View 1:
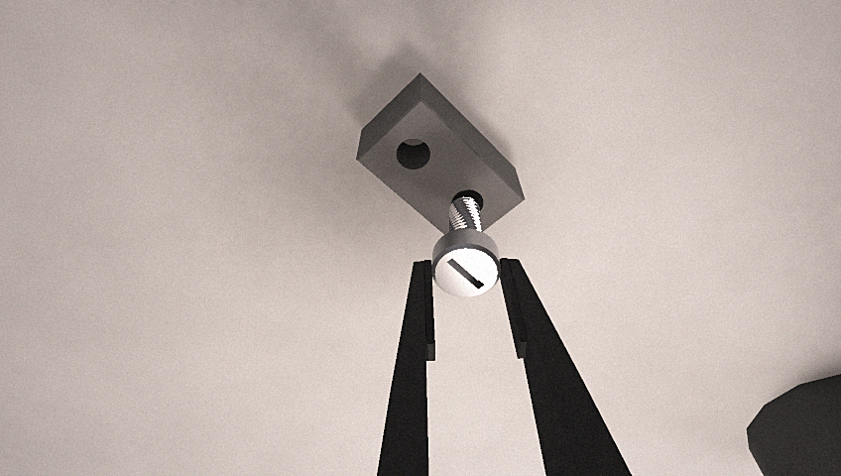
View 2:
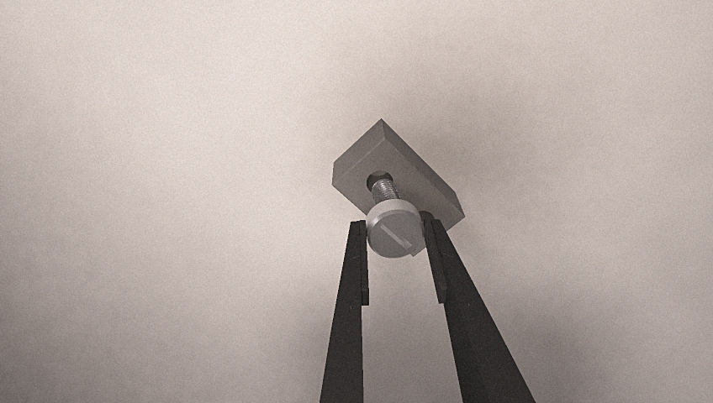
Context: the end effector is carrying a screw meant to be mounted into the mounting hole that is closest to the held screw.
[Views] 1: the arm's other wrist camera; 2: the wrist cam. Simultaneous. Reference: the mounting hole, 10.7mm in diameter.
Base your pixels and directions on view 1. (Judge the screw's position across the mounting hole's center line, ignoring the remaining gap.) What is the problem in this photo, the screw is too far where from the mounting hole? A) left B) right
A
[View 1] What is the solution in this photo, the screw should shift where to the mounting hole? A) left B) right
B
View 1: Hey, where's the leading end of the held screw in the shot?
(464, 209)
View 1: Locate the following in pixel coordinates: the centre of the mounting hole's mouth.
(467, 203)
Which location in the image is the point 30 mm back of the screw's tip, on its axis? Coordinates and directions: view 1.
(465, 266)
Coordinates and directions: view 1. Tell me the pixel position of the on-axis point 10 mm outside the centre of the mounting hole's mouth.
(469, 220)
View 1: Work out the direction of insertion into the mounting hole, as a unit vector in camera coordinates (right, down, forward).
[-0.01, -0.58, 0.82]
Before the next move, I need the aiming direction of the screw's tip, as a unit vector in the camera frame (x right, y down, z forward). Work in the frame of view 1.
[0.05, -0.58, 0.82]
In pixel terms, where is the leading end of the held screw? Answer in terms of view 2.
(384, 189)
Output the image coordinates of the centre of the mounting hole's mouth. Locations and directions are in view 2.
(379, 182)
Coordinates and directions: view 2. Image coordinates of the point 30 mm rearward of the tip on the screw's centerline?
(394, 231)
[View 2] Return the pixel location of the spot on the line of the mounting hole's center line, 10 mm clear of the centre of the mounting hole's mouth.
(381, 194)
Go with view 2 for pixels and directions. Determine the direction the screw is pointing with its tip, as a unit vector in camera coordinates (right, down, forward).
[-0.07, -0.48, 0.87]
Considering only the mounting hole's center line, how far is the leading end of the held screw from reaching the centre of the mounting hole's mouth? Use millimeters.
5 mm
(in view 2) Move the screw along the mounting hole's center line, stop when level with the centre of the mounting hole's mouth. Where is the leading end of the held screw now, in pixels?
(383, 184)
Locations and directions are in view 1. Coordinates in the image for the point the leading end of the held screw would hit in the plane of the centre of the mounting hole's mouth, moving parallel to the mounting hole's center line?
(463, 201)
